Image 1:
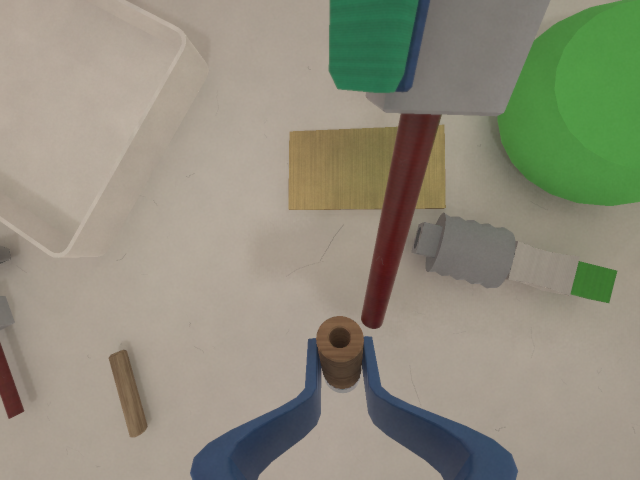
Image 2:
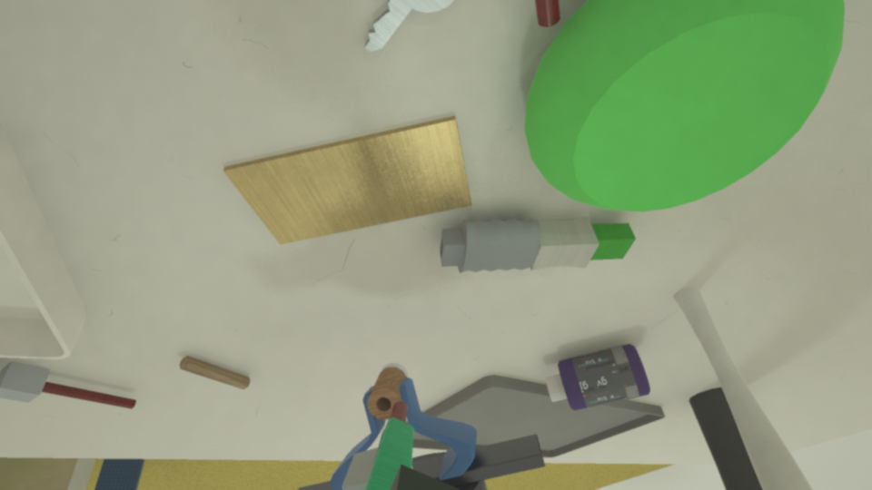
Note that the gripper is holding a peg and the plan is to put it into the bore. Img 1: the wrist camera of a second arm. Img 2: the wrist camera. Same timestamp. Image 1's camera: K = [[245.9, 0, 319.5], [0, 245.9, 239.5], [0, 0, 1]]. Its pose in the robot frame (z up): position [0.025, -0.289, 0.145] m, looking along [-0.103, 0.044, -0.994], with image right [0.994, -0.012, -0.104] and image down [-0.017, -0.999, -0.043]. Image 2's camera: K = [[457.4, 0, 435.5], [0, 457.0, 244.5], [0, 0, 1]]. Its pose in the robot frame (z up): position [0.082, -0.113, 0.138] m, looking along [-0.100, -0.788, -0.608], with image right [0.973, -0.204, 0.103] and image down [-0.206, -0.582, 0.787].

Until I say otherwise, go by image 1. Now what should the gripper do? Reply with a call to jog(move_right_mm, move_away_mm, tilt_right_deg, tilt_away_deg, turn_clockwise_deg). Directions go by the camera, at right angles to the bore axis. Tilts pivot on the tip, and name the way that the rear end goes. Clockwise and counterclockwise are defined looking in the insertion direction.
jog(-9.6, -1.9, -5, -8, 0)
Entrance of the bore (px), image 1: (339, 336)
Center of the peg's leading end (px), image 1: (371, 320)
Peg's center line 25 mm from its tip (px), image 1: (387, 254)
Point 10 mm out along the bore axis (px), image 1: (338, 320)
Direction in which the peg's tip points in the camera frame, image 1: [-0.03, 0.81, 0.58]
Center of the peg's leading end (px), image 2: (400, 408)
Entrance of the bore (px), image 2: (383, 404)
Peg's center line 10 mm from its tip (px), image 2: (398, 416)
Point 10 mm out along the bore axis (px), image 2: (379, 416)
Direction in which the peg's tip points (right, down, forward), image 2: [0.00, 0.00, 1.00]
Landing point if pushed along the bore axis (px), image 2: (403, 398)
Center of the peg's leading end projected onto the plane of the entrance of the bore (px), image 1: (370, 333)
